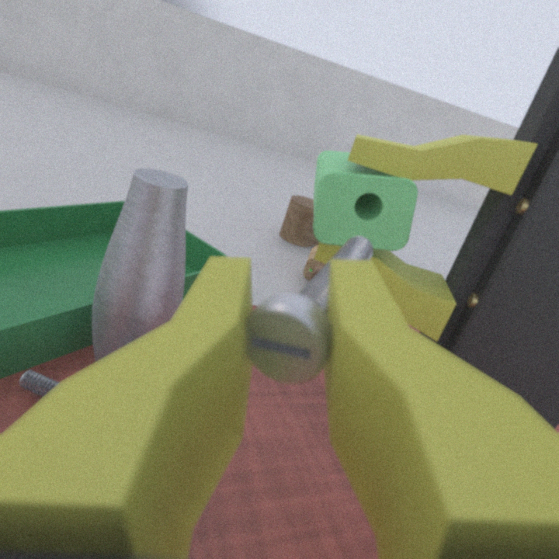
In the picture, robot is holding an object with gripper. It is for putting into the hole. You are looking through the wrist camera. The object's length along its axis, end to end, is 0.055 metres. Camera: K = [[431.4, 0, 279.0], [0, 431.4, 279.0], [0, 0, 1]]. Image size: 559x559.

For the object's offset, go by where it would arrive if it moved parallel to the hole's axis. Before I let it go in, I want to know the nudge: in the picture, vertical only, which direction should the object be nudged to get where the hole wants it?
Up
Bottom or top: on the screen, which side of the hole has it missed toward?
bottom
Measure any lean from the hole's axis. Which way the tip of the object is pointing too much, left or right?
It points too much to the right.
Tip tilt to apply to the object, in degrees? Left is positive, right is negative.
+19°
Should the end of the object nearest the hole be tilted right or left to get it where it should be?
left
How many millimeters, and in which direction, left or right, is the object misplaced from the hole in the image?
5 mm, left
